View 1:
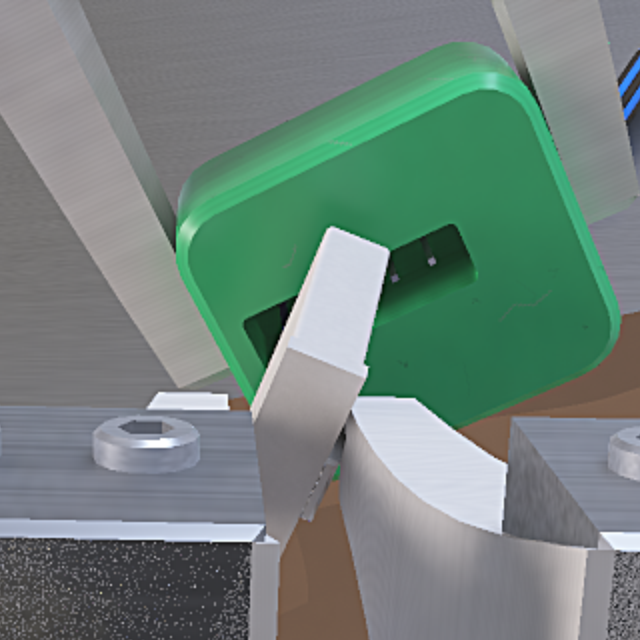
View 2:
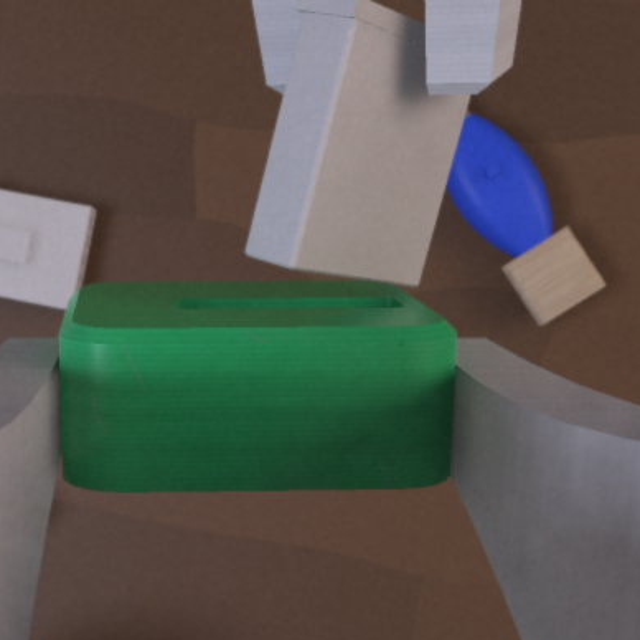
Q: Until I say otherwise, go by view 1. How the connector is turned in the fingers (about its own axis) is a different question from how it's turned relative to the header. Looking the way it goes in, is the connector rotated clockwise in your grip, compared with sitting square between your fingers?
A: Yes

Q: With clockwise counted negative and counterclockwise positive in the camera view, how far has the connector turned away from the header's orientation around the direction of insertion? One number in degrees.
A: +44°

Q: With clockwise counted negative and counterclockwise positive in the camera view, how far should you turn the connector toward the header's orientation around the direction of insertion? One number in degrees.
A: -44°

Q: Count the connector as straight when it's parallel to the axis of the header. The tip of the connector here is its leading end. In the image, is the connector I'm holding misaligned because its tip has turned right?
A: Yes

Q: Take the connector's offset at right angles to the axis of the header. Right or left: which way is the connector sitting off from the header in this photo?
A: left

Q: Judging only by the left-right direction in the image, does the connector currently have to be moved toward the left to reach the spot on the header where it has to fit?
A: No

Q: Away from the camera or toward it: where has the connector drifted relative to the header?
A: Away from it

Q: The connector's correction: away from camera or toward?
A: Toward the camera.

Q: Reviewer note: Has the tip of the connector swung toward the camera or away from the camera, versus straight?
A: The tip has swung 4° toward the camera.
